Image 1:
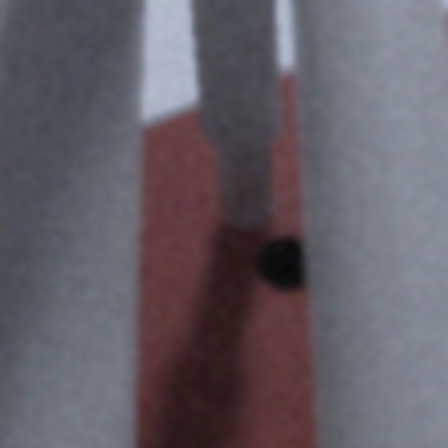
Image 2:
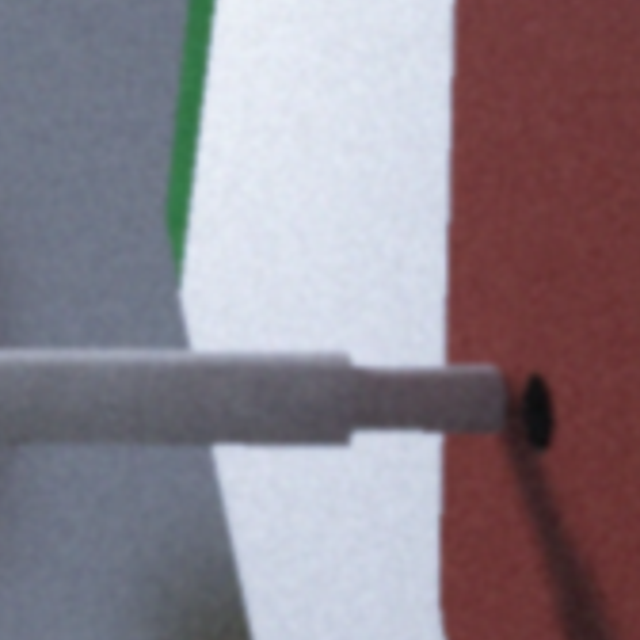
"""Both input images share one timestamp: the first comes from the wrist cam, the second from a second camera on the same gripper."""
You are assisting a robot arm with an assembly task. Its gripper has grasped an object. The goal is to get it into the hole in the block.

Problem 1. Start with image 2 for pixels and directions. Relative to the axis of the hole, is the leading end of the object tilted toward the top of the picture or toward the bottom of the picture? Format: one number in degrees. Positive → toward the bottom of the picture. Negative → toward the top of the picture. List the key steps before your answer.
Leading end at (496, 400)
30 mm back along its center line: (87, 397)
If it were straight, that would be at (89, 422)
The difference has a component of 25.7 px toward the top of the picture
At about 12.83 px/mm, that's 25.7 / 12.83 = 2.0 mm
Its rear end leans asin(2.0 / 30) = 4° that way, so its leading end points toward the bottom of the picture
Answer: 4
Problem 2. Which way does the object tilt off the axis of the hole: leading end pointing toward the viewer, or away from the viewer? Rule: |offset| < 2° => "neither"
Toward
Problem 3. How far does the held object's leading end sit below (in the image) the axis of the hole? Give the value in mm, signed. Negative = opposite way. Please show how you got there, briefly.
Leading end at (496, 400), hole at (538, 413)
Gap along the axis ≈ 0.5 mm
Pushed straight in, it lands at (502, 400)
Its miss has a component of 15.1 px toward the top of the picture
Scale that way ≈ 13.81 px/mm
Offset = 15.1 / 13.81 = 1.1 mm
Answer: -1.1
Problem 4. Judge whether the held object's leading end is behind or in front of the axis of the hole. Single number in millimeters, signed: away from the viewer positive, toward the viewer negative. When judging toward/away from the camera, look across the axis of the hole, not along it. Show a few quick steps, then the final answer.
Image 2: leading end at (496, 400), hole at (538, 413)
Image 1: leading end at (247, 208), hole at (287, 263)
Let g be the gap along the axis, d the offset away from image 2's camera, and s the offset downward in image 2
s ≈ -1.1 mm
In image 2 it looks 2.7 mm out along the axis: 0.93 g + 0.36 d = 2.7
In image 1 it looks -3.6 mm across the axis (right is positive): -0.68 d - 0.73 s = -3.6
Solving: g = 0.4 mm, d = 6.5 mm
Answer: 6.5
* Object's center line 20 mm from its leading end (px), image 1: (235, 41)
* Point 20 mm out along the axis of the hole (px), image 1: (284, 117)
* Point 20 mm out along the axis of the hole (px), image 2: (247, 428)
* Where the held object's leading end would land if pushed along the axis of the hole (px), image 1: (247, 211)
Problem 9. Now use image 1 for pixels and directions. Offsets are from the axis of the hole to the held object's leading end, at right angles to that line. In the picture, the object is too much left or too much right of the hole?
Too much left
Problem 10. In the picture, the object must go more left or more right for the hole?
More right
